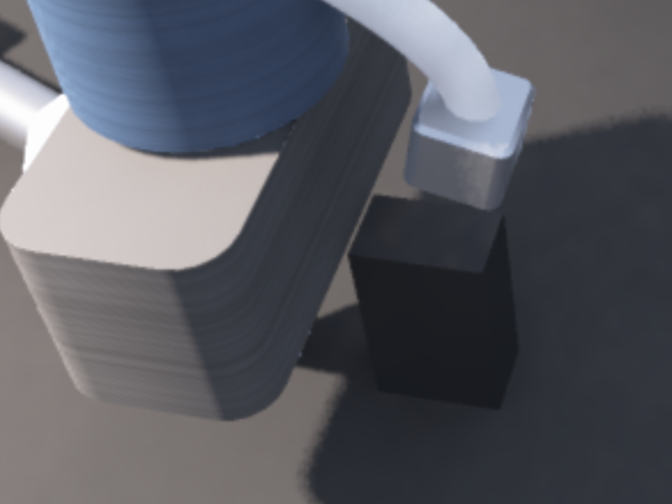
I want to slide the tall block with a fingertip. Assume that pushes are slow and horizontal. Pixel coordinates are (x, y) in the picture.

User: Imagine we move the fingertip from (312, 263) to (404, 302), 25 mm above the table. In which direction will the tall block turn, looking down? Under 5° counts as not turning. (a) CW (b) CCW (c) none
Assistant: c

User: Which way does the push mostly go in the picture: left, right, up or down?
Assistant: right
